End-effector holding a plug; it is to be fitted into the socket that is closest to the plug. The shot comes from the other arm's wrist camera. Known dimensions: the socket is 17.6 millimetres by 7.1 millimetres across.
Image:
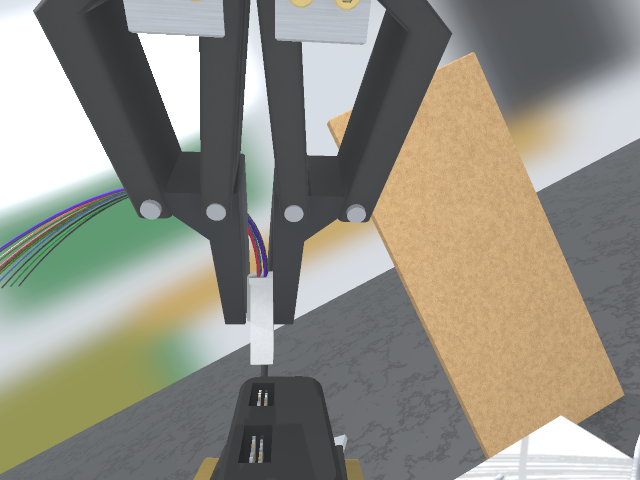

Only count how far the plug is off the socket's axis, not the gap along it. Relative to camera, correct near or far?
Near
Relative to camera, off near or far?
Far
